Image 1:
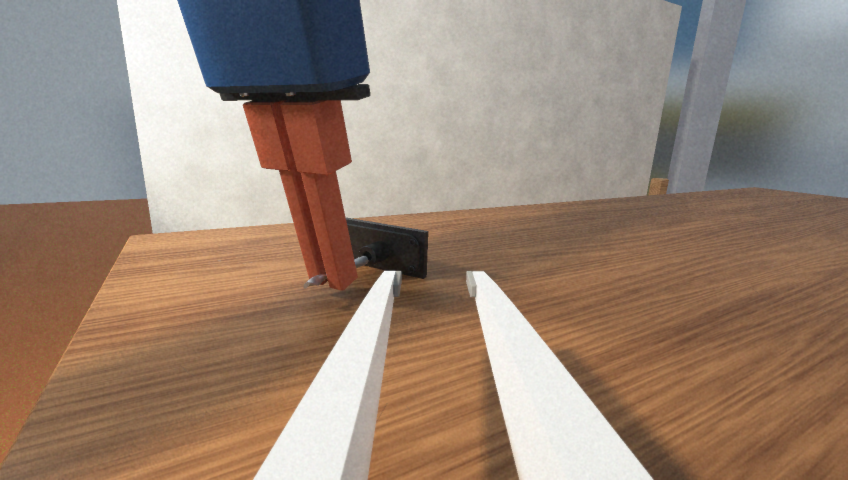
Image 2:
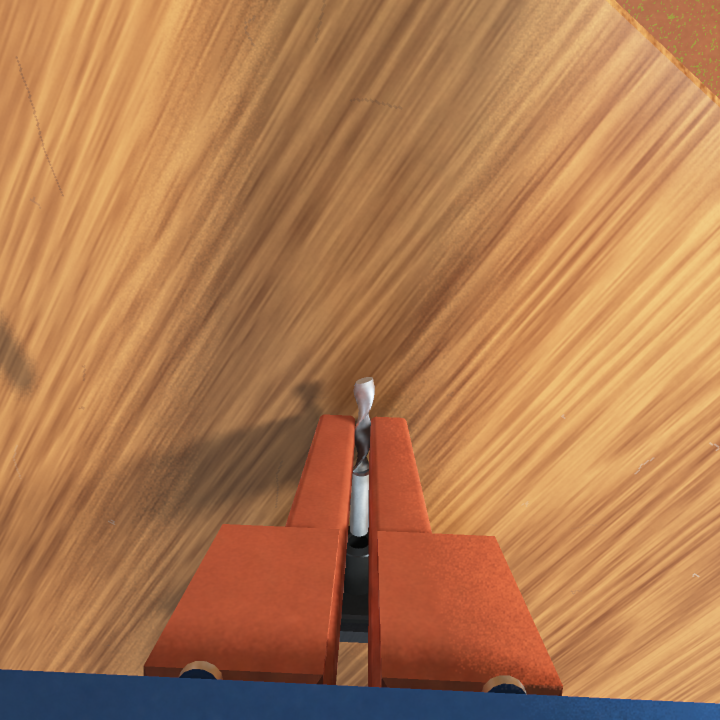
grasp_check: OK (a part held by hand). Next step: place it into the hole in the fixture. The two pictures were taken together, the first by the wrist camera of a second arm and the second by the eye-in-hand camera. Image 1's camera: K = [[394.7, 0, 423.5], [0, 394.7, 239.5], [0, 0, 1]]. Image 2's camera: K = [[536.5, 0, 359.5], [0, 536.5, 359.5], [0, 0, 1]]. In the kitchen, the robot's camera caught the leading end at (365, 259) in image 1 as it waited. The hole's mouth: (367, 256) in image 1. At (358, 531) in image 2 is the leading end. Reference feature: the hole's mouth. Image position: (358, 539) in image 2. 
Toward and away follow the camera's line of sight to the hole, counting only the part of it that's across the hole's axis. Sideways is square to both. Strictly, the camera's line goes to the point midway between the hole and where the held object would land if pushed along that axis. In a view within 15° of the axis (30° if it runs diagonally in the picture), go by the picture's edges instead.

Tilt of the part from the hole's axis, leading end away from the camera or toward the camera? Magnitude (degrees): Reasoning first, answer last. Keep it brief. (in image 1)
Leading end at (365, 259)
50 mm back along its center line: (321, 278)
If it were straight, that would be at (320, 279)
The difference has a component of 0.3 px toward the camera
At about 1.05 px/mm, that's 0.3 / 1.05 = 0.3 mm
Its rear end leans asin(0.3 / 50) = 0° that way
Answer: 0 degrees
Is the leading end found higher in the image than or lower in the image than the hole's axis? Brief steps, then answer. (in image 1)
Leading end at (365, 259), hole at (367, 256)
Gap along the axis ≈ 2.4 mm
Pushed straight in, it lands at (367, 258)
Its miss has a component of 2.1 px down in the image
Scale that way ≈ 1.27 px/mm
Offset = 2.1 / 1.27 = 1.7 mm
Answer: Lower
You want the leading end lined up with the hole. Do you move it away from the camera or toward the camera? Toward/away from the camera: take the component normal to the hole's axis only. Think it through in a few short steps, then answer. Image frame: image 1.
Image 1: leading end at (365, 259), hole at (367, 256)
Image 2: leading end at (358, 531), hole at (358, 539)
Let g be the gap along the axis, d the offset away from image 1's camera, and s the offset downward in image 1
s ≈ 1.7 mm
In image 1 it looks 2.3 mm out along the axis: 0.64 g + 0.77 d = 2.3
In image 2 it looks 0.0 mm across the axis (right is positive): 0.87 d - 0.49 s = 0.0
Solving: g = 2.4 mm, d = 1.0 mm
Answer: Toward
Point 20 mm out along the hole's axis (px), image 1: (351, 263)
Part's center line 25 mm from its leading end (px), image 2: (360, 477)
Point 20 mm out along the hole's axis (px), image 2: (360, 497)
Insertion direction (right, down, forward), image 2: [-0.03, 0.90, 0.43]
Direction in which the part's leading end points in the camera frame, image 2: [-0.03, 0.90, 0.44]
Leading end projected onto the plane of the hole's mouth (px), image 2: (358, 535)
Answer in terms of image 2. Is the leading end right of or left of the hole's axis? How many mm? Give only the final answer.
0.0 mm
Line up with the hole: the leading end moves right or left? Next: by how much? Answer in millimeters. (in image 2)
0.0 mm
